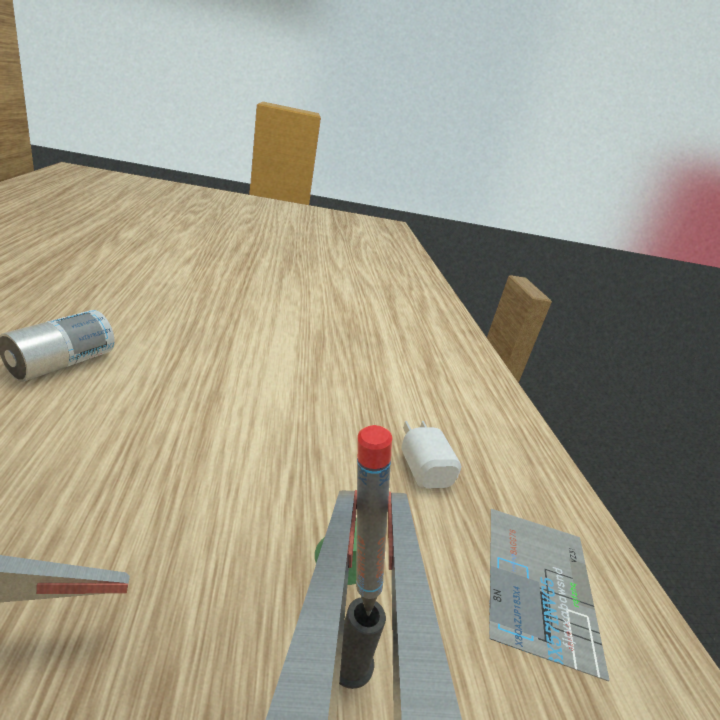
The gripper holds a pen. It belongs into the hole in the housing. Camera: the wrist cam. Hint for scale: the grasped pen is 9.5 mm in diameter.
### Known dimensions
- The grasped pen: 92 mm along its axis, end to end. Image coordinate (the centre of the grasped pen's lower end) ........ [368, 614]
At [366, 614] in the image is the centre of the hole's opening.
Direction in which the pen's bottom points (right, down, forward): [-0.01, 0.83, 0.56]
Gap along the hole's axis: 2 mm
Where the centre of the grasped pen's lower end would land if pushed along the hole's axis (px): [367, 618]
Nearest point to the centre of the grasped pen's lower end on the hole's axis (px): [367, 610]

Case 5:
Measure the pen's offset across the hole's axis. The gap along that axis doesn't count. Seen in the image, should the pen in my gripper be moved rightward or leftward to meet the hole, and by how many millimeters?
Leftward, 1 mm

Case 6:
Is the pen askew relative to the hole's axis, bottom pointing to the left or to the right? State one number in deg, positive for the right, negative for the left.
+8

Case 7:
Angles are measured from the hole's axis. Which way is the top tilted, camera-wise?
Toward the camera.

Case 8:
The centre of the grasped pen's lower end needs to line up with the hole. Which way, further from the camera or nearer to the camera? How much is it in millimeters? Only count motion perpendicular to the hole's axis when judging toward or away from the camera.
Further, 1 mm

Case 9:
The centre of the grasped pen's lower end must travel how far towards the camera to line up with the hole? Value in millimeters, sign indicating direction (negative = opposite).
-1
